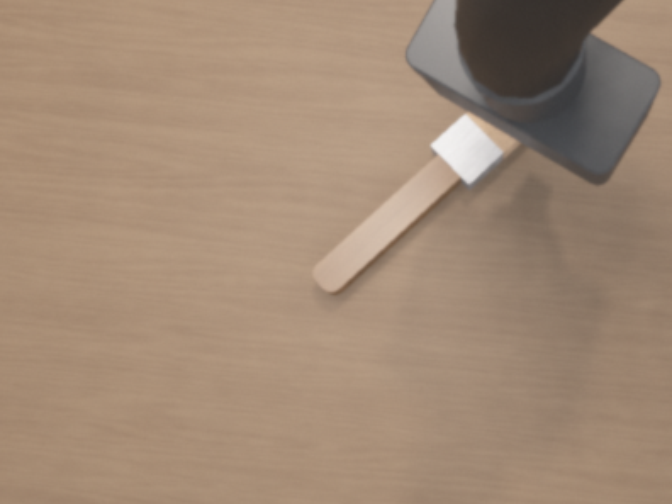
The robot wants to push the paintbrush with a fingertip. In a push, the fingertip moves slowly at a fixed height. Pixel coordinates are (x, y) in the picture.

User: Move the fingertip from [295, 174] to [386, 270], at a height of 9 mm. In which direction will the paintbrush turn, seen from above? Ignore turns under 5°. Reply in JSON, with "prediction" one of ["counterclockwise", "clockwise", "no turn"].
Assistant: {"prediction": "counterclockwise"}
